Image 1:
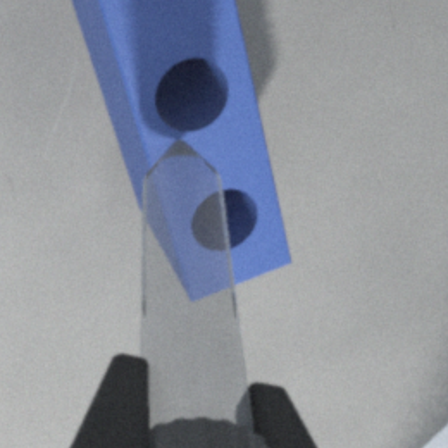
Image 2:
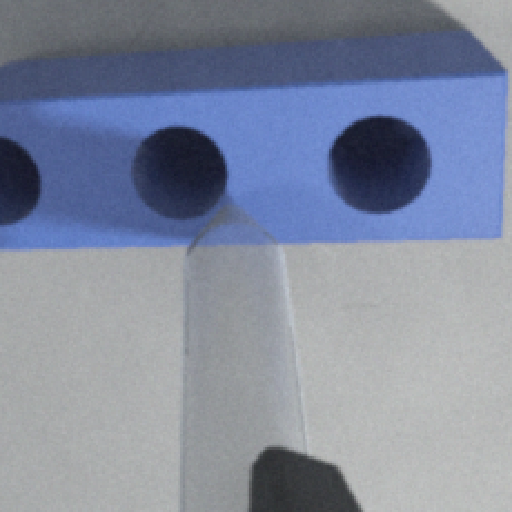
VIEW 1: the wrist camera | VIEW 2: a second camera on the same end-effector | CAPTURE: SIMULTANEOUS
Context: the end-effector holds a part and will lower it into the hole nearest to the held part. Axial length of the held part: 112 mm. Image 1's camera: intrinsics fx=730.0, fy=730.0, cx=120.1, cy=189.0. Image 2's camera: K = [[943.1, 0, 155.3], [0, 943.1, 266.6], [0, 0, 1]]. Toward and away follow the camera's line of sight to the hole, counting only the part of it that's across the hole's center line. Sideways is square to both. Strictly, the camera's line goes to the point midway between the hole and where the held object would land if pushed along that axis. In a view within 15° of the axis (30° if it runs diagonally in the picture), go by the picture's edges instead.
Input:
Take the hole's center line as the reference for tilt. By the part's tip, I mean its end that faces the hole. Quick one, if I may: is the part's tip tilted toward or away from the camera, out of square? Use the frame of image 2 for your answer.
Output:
Toward
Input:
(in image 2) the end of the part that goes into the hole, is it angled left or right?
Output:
left
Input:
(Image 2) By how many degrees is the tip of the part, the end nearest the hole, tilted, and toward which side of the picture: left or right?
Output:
15° to the left
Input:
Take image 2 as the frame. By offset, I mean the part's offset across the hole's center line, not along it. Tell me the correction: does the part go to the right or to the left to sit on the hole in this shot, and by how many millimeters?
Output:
To the left, 14.5 millimeters
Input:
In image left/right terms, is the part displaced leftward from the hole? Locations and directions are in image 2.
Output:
No
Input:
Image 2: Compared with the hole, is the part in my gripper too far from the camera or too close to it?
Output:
It's too far from the camera.
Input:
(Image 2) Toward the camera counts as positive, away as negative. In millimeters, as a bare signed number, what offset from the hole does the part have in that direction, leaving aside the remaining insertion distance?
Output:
-1.3
